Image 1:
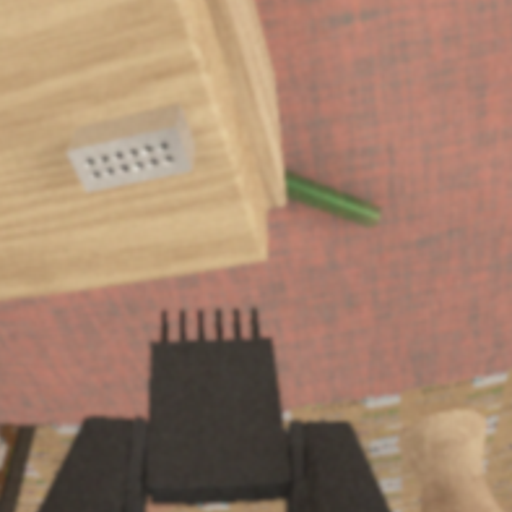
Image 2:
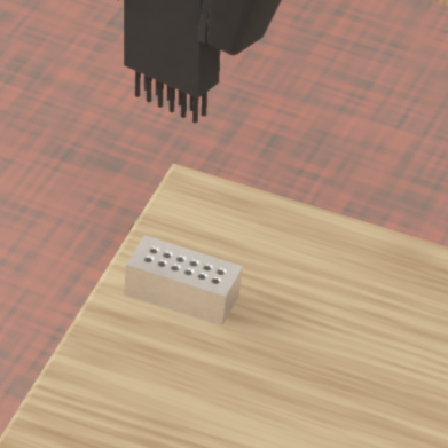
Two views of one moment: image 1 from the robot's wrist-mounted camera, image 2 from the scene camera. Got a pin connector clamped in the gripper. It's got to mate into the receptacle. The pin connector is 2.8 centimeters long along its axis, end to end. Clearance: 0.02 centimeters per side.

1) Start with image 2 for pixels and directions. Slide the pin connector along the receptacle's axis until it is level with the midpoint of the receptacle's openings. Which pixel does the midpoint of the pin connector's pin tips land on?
[161, 199]
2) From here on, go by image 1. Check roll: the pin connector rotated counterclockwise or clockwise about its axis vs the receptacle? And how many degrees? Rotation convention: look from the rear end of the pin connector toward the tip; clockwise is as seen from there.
16° clockwise
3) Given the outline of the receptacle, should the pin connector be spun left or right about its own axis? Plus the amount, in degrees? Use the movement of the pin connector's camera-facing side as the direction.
16° left
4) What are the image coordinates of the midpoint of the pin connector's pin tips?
[209, 316]
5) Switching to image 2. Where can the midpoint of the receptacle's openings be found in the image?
[184, 265]
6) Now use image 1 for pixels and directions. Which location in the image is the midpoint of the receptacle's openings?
[128, 161]
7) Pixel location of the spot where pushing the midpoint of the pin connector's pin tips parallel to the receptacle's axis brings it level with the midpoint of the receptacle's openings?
[215, 218]
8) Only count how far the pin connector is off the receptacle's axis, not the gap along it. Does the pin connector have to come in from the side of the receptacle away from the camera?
Yes
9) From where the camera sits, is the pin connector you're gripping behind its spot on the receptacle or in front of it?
Behind
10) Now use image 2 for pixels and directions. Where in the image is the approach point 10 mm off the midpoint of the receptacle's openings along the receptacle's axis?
[189, 222]
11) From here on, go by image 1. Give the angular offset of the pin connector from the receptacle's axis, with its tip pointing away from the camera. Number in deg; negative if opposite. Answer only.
0
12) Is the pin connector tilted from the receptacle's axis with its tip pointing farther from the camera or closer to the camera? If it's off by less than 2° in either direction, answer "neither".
neither
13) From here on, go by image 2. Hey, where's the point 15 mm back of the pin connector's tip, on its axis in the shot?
[171, 33]
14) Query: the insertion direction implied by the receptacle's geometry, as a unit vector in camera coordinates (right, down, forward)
[-0.02, 0.71, 0.70]
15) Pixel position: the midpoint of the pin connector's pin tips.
[170, 105]
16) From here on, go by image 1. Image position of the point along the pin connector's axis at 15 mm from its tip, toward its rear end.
[214, 405]
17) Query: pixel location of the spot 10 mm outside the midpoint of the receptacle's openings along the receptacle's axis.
[118, 200]
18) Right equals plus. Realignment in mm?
-15.4 mm
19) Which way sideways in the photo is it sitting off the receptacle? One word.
right
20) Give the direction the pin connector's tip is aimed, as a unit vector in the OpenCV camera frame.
[-0.05, -0.53, 0.85]
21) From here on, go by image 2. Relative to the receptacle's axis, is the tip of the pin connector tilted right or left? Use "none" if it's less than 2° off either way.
Right
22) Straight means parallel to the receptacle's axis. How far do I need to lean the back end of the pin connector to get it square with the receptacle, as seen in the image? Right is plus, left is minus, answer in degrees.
4°
